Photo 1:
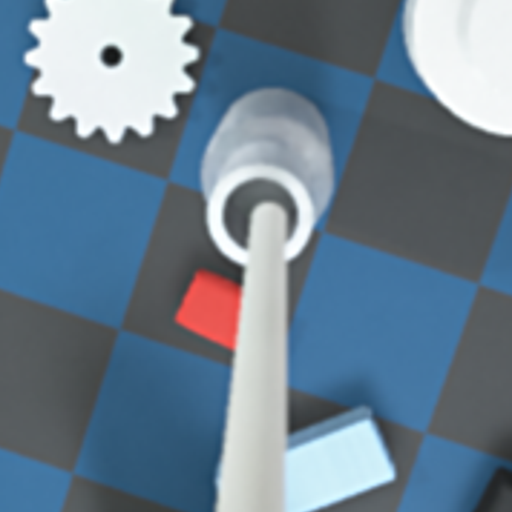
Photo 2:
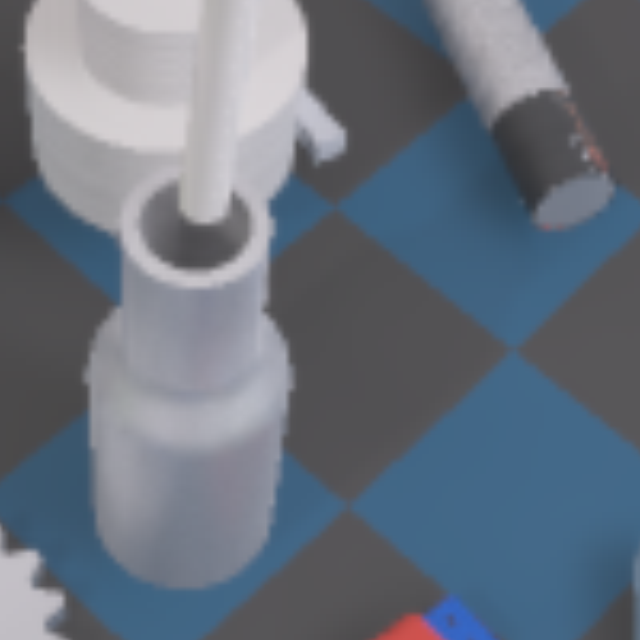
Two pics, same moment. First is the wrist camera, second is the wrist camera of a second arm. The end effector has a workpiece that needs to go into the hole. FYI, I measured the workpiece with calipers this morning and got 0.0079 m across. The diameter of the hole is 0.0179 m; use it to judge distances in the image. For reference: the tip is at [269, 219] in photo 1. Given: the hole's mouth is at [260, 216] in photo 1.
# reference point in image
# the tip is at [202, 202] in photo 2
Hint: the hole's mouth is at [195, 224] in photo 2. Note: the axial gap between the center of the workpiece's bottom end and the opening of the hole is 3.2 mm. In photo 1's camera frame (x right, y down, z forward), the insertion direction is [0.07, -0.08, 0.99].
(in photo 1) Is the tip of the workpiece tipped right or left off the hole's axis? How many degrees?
left, 1°

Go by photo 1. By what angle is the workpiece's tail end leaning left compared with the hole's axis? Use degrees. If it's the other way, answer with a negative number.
-1

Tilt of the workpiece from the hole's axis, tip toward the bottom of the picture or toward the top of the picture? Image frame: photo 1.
up

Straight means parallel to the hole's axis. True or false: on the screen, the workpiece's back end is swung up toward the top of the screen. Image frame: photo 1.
False
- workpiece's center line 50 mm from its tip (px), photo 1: [264, 303]
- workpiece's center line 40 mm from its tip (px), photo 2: [226, 34]
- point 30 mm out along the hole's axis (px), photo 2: [200, 102]
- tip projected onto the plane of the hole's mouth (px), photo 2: [202, 214]
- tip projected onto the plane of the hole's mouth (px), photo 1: [269, 216]

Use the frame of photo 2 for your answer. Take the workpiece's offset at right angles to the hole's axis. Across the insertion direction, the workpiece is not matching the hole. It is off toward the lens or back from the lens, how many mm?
Back from the lens, 1.9 mm.

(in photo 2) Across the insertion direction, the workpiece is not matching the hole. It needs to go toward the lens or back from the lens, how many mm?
Toward the lens, 1.9 mm.
